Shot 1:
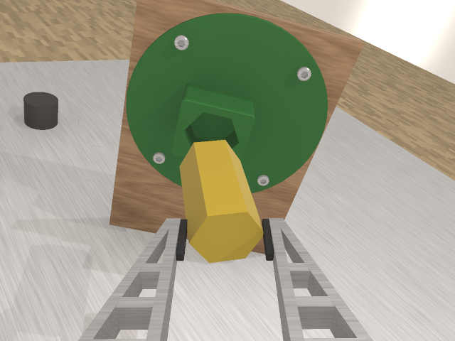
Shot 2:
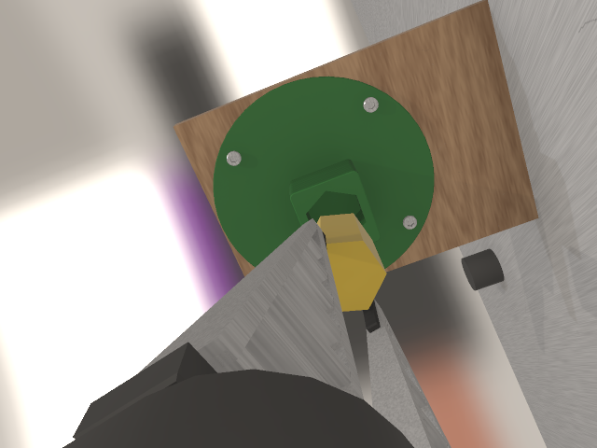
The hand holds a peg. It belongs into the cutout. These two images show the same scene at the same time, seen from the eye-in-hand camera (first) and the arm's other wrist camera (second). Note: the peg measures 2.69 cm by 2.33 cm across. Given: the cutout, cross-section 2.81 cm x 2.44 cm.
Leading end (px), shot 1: (210, 163)
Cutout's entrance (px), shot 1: (211, 136)
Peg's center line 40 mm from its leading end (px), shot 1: (225, 227)
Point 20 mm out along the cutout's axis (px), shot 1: (210, 158)
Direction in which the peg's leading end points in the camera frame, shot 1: [-0.16, -0.58, 0.80]
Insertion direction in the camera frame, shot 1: [0.01, -0.55, 0.83]
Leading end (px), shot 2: (339, 242)
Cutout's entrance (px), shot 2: (336, 218)
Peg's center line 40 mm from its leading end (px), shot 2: (344, 272)
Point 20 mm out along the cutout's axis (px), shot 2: (341, 235)
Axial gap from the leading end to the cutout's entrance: 26 mm
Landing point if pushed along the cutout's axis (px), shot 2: (333, 219)
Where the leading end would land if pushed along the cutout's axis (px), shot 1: (212, 134)
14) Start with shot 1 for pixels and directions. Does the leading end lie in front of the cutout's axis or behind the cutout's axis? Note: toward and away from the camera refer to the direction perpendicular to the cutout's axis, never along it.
In front
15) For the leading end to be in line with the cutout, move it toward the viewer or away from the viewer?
Away
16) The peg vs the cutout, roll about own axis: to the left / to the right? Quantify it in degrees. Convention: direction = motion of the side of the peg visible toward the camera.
Left, 14.5 degrees
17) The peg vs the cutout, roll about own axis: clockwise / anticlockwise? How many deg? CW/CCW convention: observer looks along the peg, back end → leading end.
Anticlockwise, 14.5 degrees
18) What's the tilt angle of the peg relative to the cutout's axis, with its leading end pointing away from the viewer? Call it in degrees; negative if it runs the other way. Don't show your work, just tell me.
-1.4
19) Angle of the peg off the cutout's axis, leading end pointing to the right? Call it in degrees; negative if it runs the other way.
-10.1
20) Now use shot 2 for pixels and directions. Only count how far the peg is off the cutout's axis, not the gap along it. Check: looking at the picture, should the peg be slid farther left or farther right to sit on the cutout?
Farther right
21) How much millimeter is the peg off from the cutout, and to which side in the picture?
2 mm to the left
